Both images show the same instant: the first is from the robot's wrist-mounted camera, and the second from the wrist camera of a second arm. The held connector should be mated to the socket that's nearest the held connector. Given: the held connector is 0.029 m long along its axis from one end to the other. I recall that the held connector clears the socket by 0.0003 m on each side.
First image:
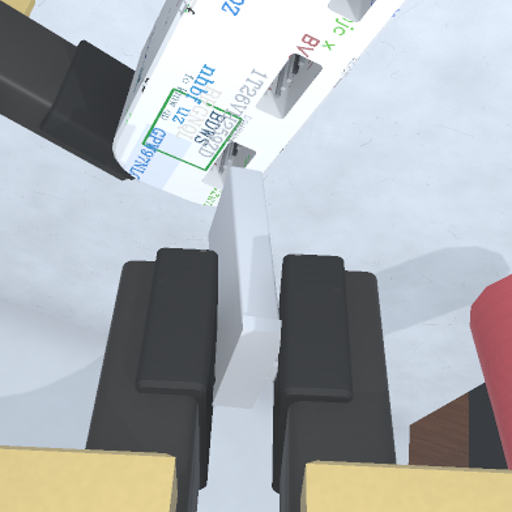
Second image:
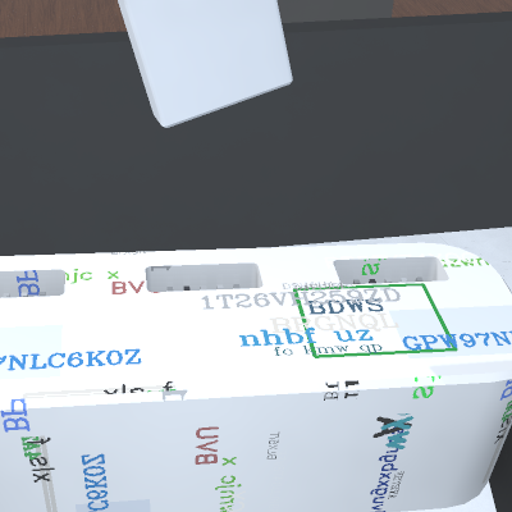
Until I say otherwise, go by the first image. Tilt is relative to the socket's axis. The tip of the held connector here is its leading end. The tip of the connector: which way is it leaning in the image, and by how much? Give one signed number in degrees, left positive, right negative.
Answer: 11°

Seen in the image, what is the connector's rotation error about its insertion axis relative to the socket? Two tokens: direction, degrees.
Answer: anticlockwise 10

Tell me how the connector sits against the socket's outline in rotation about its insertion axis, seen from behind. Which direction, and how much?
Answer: Counterclockwise, 10 degrees

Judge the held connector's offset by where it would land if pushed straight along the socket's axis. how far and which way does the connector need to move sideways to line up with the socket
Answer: 4 mm right

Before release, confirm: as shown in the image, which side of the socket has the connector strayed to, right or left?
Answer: Left

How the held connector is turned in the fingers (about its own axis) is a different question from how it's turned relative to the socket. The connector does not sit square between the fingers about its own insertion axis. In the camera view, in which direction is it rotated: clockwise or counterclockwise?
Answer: Clockwise

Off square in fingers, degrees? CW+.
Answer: +13°

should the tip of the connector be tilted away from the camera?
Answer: no

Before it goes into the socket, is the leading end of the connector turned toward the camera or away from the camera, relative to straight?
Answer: away

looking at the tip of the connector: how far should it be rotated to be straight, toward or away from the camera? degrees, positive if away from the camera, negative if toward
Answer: -13°
